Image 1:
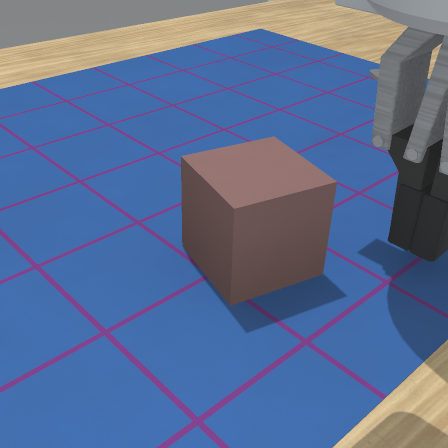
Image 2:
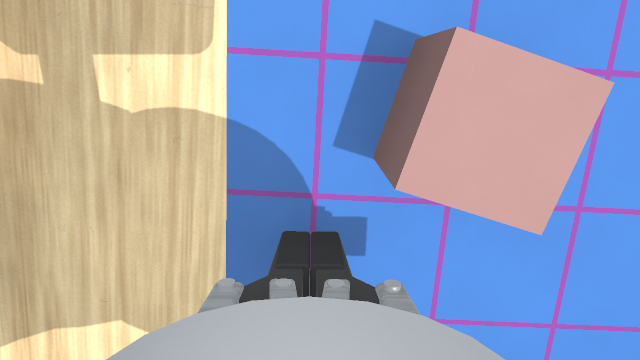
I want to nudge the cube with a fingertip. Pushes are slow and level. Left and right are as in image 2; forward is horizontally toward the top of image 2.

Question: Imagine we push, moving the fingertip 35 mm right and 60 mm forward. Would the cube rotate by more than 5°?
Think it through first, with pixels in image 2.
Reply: The push goes from (310, 261) to (413, 96).
In image 2, it goes mostly up.
The center of mass is at (471, 126). Projected to the push's height, it's at (460, 122).
The push's line passes left of the center of mass.
Pushing up, left of the center of mass, turns it clockwise.
Answer: Yes

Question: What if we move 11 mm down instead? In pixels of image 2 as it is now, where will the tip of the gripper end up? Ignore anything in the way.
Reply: (310, 249)

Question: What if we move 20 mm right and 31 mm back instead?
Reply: (360, 333)

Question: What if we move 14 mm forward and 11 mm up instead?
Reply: (309, 238)

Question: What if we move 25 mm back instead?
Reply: (310, 321)
